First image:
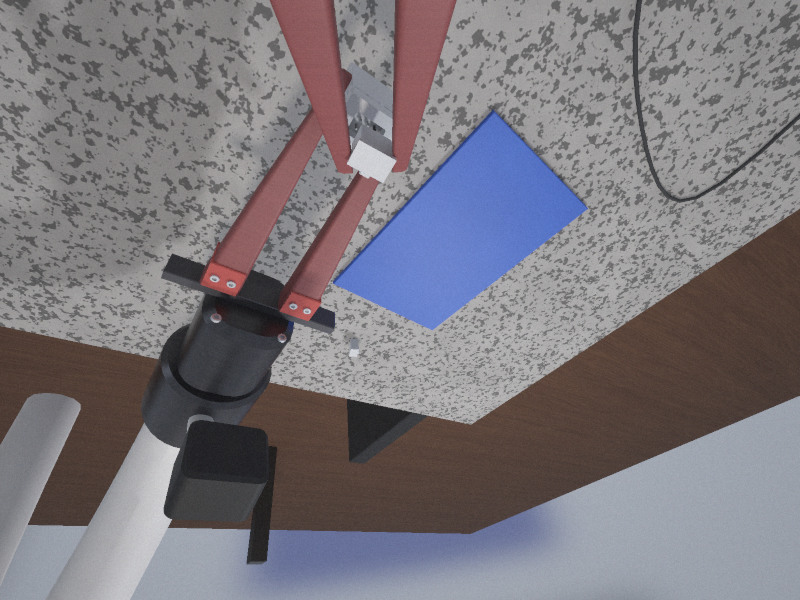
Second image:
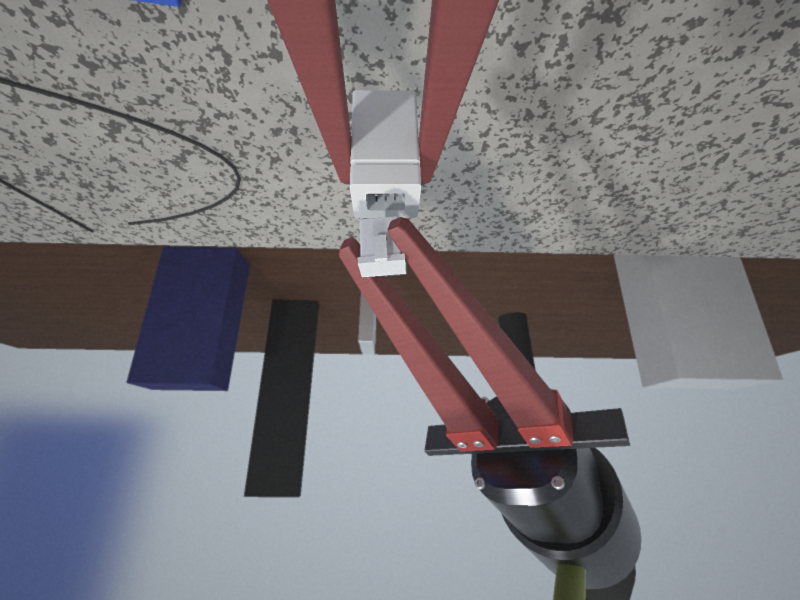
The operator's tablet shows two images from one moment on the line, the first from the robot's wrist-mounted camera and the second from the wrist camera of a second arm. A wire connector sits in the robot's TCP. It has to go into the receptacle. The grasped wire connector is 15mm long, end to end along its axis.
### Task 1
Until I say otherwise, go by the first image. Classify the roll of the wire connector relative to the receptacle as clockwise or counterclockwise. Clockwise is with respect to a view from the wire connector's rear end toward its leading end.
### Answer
Counterclockwise

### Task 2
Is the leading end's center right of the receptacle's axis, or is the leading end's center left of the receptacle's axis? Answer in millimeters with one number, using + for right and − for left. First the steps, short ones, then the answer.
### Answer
Leading end at x=371, y=142, receptacle at x=365, y=131
Gap along the axis ≈ 8.1 mm
Pushed straight in, it lands at x=370, y=133
Its miss has a component of 4.9 px right
Scale that way ≈ 2.73 px/mm
Offset = 4.9 / 2.73 = 1.8 mm
Final answer: +1.8

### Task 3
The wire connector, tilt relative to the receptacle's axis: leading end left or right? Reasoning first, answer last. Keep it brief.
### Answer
Leading end at x=371, y=142
10 mm back along its center line: x=371, y=155
If it were straight, that would be at x=373, y=155
The difference has a component of 1.5 px left
At about 3.0 px/mm, that's 1.5 / 3.0 = 0.5 mm
Its rear end leans asin(0.5 / 10) = 3° that way, so its leading end points right
Final answer: Right

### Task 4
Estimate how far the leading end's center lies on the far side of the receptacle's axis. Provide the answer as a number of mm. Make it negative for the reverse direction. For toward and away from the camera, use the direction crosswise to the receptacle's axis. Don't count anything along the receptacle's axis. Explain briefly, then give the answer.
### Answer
The first image: leading end at x=371, y=142, receptacle at x=365, y=131
The second image: leading end at x=380, y=225, receptacle at x=385, y=202
Let g be the gap along the axis, d the offset away from the first image's camera, and s the offset to the right in the first image
s ≈ 1.8 mm
In the first image it looks 3.7 mm out along the axis: 0.37 g + 0.93 d - 0.01 s = 3.7
In the second image it looks 6.9 mm out along the axis: 0.81 g - 0.46 d + 0.35 s = 6.9
Solving: g = 8.2 mm, d = 0.7 mm
Final answer: +0.7

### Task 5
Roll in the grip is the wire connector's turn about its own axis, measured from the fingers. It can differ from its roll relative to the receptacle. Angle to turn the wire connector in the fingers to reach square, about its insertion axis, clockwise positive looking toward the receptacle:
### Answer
-31°

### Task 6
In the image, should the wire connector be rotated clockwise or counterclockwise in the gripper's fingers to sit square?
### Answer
counterclockwise
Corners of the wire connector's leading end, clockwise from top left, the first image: x=362, y=123, x=392, y=140, x=380, y=160, x=351, y=144
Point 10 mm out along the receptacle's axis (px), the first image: x=366, y=143
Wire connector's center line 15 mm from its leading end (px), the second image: x=382, y=267
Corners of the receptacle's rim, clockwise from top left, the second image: x=365, y=193, x=405, y=193, x=404, y=210, x=367, y=210
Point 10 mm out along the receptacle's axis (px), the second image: x=386, y=229
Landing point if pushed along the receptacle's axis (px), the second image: x=380, y=203

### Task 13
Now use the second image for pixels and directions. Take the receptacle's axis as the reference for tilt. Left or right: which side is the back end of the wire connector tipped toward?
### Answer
Right
